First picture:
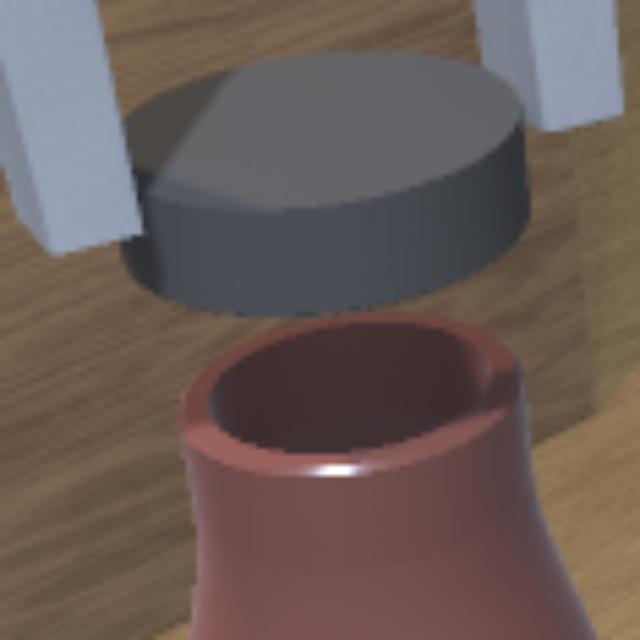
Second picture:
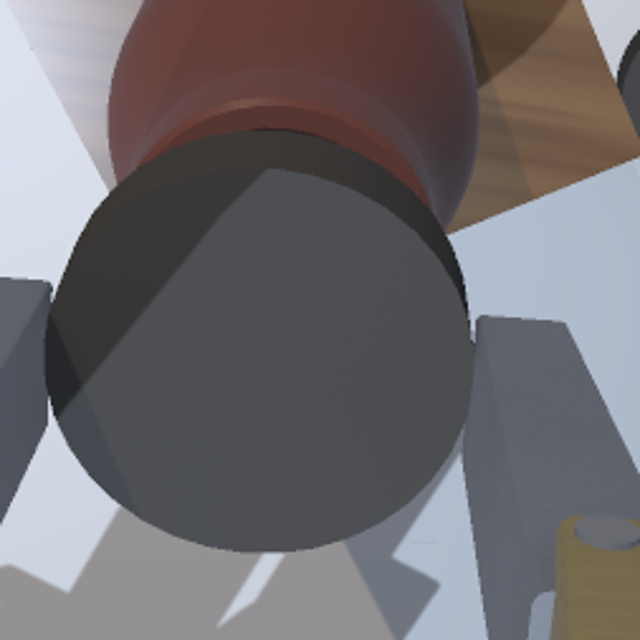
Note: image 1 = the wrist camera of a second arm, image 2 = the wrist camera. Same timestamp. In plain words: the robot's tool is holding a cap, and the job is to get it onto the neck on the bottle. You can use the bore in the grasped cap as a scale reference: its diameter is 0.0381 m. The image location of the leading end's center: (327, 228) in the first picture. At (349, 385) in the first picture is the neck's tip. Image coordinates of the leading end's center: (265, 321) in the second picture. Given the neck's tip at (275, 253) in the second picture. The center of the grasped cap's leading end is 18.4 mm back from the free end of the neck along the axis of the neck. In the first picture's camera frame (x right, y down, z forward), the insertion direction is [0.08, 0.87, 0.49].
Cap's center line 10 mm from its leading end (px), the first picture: (314, 139)
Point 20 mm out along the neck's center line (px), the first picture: (325, 214)
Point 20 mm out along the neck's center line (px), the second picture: (264, 327)
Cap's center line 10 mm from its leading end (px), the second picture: (259, 363)
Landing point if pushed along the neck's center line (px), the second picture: (275, 253)
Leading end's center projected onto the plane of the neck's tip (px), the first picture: (349, 385)
